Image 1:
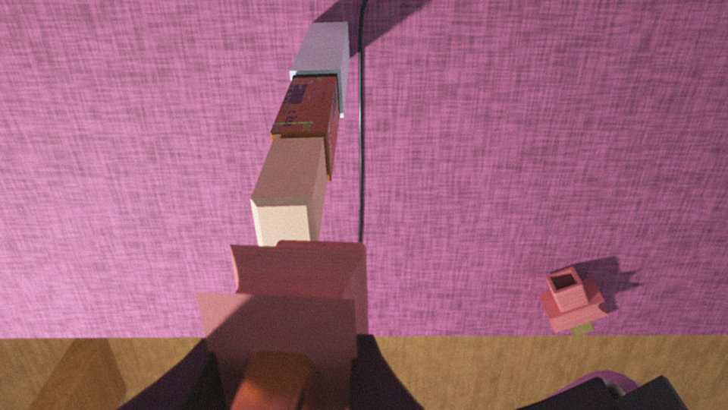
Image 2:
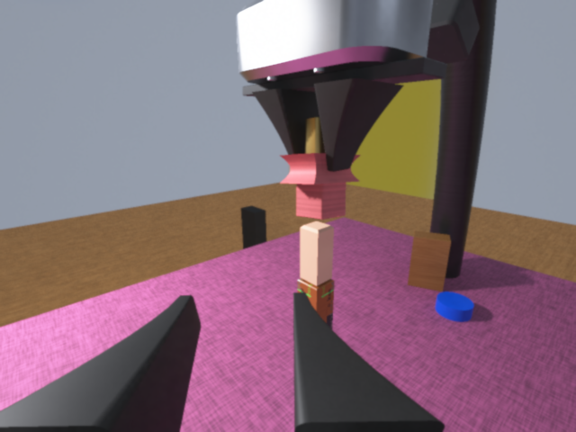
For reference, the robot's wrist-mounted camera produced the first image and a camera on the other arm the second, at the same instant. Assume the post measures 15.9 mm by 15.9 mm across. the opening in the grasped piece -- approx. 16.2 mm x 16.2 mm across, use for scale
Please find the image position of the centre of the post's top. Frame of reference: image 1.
(284, 227)
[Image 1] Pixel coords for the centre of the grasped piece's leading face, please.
(323, 278)
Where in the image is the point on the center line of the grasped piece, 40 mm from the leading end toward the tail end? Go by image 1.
(280, 405)
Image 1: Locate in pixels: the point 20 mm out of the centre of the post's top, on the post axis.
(271, 276)
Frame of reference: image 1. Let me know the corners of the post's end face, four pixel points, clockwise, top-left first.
(256, 207), (305, 205), (310, 246), (263, 247)
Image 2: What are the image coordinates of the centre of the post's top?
(317, 225)
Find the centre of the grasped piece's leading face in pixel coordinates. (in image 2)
(320, 215)
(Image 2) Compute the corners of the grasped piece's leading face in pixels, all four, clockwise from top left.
(295, 215), (319, 212), (346, 215), (322, 219)
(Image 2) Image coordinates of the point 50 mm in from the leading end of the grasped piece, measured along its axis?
(321, 131)
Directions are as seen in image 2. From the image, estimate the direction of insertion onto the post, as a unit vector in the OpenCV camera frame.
[0.01, 0.95, 0.30]
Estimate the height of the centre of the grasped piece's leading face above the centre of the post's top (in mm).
11.0 mm
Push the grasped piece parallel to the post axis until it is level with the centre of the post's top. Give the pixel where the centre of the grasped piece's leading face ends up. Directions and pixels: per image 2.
(320, 232)
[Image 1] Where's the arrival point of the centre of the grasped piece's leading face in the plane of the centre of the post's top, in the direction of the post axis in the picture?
(326, 252)
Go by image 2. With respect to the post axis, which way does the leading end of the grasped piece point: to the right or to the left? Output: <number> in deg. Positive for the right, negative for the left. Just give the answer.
1
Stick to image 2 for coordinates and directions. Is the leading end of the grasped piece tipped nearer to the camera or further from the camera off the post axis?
nearer
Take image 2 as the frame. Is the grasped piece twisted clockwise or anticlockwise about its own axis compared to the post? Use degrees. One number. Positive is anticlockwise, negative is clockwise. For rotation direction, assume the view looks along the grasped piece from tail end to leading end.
0
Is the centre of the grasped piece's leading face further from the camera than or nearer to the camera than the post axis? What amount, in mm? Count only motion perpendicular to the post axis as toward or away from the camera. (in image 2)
nearer, 13.2 mm
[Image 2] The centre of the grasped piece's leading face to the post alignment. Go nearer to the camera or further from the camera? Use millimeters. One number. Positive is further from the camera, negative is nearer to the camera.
13.2
